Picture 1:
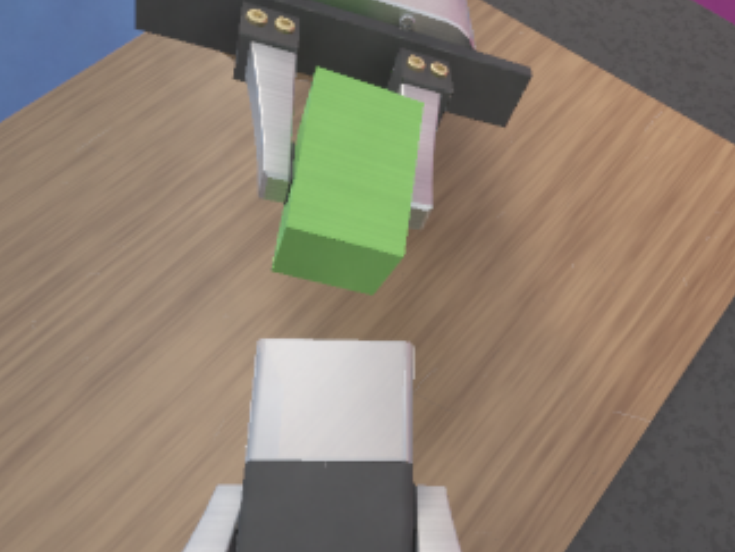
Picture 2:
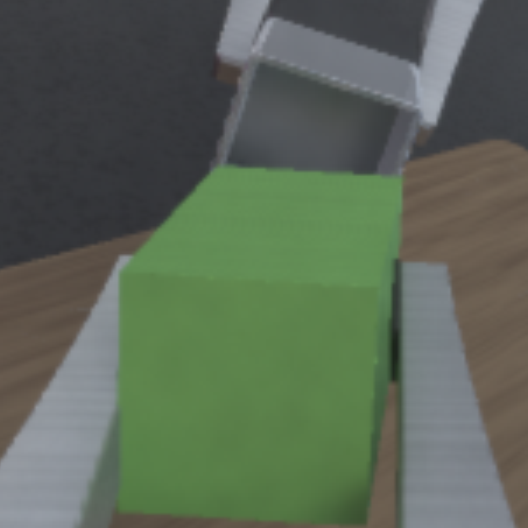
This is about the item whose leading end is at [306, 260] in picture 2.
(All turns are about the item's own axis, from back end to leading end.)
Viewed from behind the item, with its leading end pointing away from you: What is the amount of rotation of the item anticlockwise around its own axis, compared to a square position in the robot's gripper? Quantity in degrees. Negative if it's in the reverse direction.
0
